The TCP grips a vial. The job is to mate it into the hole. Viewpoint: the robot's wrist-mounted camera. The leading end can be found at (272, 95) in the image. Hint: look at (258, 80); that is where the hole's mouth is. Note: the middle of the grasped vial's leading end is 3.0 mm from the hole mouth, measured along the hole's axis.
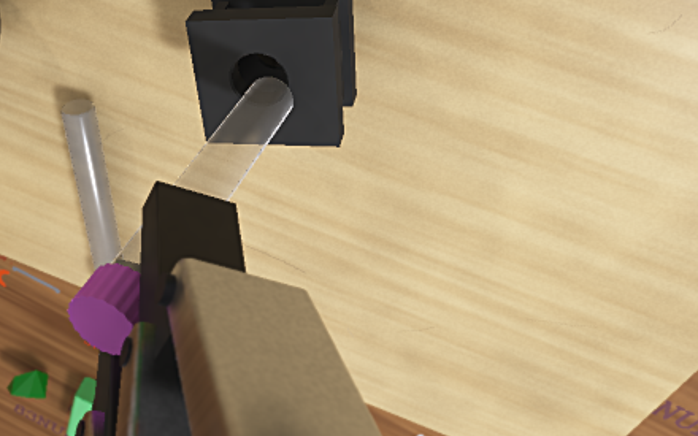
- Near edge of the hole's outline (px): (269, 57)
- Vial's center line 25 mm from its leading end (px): (231, 151)
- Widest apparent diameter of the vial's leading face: 42 px
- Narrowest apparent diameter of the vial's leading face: 34 px
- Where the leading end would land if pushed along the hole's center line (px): (275, 89)
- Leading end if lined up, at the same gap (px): (255, 86)
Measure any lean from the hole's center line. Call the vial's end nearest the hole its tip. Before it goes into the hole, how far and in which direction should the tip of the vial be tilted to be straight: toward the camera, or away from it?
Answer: 4° away from the camera
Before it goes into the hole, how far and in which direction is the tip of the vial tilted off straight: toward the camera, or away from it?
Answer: 4° toward the camera
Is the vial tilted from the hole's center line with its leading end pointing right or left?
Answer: Right
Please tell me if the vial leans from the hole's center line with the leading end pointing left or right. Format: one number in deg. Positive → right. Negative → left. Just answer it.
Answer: 6
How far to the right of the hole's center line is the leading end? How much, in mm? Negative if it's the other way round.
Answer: 4.7
